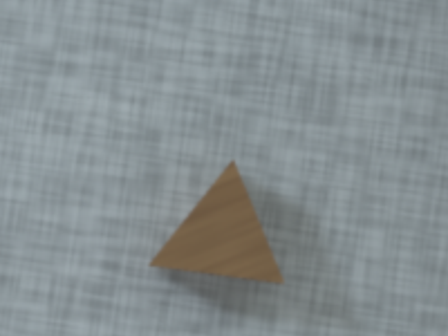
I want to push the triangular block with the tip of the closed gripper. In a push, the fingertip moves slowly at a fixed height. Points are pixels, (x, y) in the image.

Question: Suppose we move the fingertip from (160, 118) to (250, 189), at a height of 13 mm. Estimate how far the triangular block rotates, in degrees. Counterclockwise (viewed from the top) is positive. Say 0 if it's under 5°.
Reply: -44
